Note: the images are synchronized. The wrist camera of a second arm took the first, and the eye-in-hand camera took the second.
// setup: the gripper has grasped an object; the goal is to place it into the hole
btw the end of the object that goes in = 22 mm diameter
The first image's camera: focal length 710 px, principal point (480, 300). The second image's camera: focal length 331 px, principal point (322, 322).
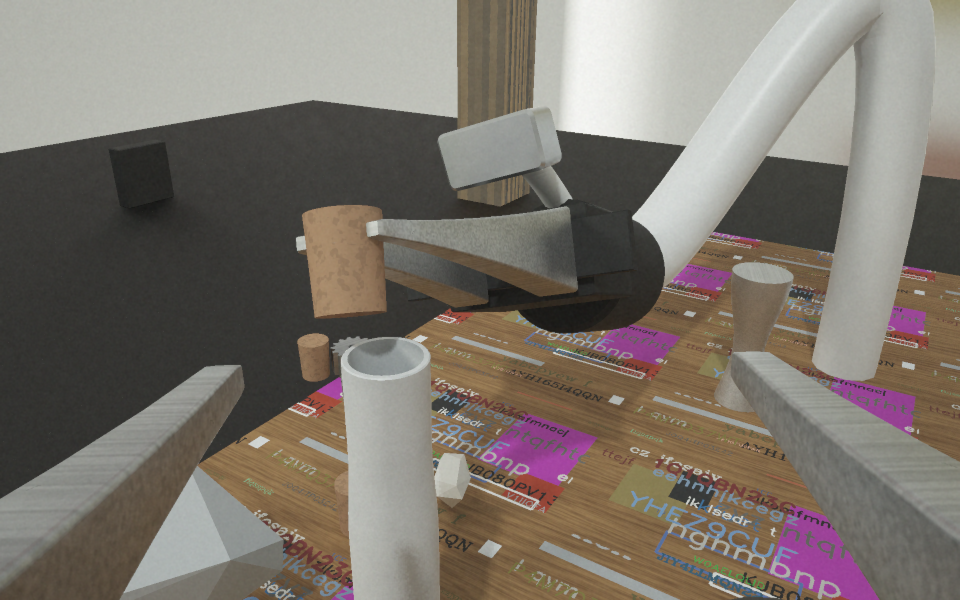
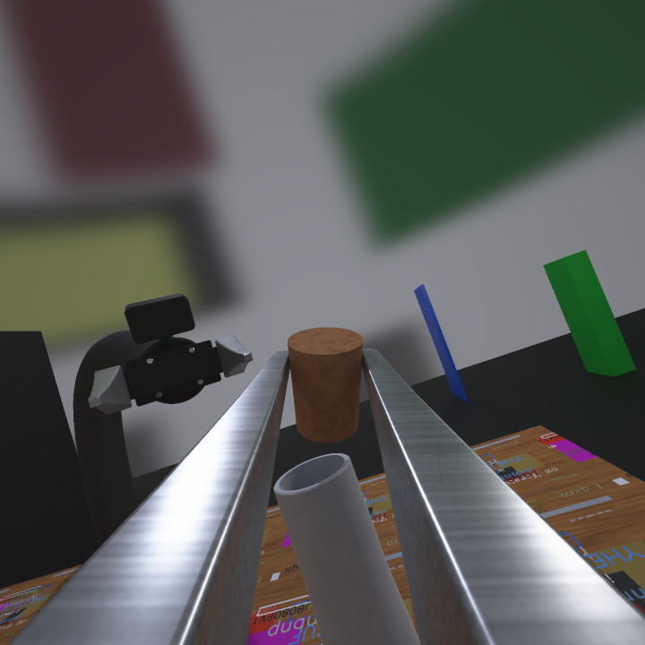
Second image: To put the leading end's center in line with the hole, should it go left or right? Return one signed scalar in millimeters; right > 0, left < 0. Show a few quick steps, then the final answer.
Leading end at (327, 422), hole at (311, 471)
Gap along the axis ≈ 12.6 mm
Pushed straight in, it lands at (340, 458)
Its miss has a component of 30.8 px right
Scale that way ≈ 3.05 px/mm
Offset = 30.8 / 3.05 = 10.1 mm
Answer: -10.1
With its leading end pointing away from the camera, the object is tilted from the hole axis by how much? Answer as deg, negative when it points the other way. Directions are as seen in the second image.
25
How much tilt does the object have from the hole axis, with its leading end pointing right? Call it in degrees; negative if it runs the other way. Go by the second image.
-14
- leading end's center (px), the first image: (351, 314)
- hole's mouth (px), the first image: (385, 356)
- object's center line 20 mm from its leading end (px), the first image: (345, 247)
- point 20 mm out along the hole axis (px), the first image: (382, 294)
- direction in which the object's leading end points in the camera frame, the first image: [0.10, 0.99, -0.06]
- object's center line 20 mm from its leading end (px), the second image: (325, 369)
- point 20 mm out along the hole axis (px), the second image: (291, 413)
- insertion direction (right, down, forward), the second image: [0.34, 0.94, -0.07]
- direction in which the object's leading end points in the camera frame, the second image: [0.03, 0.95, 0.31]
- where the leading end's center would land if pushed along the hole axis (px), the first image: (353, 352)
